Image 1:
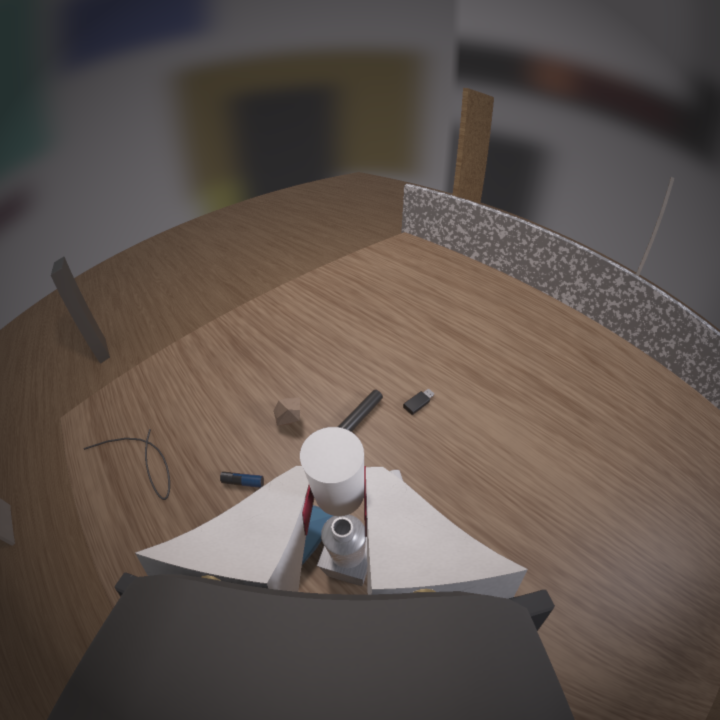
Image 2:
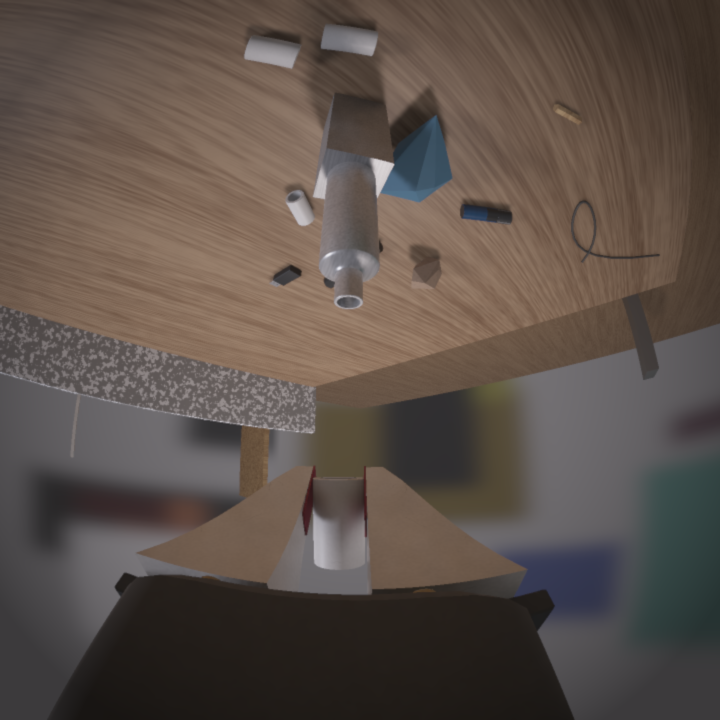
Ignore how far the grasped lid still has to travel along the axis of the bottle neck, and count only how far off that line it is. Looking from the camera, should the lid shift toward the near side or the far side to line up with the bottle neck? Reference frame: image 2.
Far side
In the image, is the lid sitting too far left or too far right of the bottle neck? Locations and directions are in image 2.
Left
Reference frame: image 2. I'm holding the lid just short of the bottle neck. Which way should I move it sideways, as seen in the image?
Right.
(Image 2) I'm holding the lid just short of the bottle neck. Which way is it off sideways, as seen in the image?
Left.
